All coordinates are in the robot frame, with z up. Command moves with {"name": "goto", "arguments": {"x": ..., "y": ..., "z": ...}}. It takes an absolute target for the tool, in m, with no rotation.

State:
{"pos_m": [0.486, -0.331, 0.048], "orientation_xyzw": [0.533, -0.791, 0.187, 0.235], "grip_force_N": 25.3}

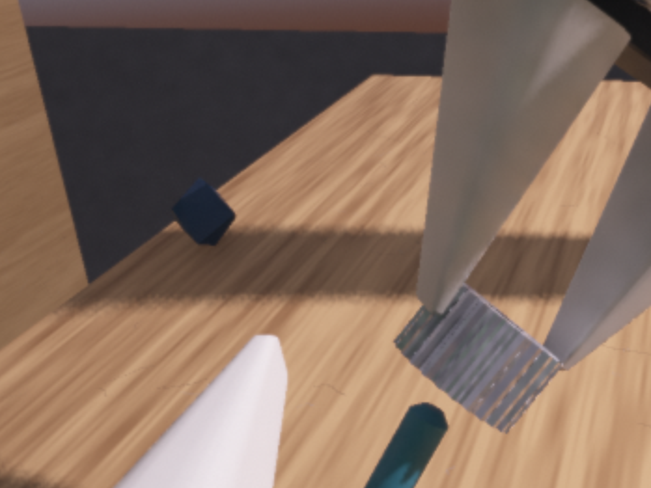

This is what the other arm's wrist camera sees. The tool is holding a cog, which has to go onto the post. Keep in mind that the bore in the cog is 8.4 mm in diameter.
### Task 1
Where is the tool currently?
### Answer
[0.486, -0.331, 0.048]
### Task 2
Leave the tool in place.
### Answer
{"name": "goto", "arguments": {"x": 0.486, "y": -0.331, "z": 0.048}}
